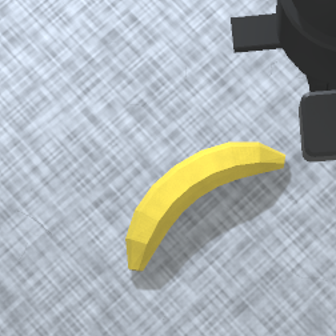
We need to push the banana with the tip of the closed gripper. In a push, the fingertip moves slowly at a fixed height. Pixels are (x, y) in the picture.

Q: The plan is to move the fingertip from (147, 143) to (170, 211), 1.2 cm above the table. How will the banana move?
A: It slides, and turns counterclockwise by about 30° (seen from above).
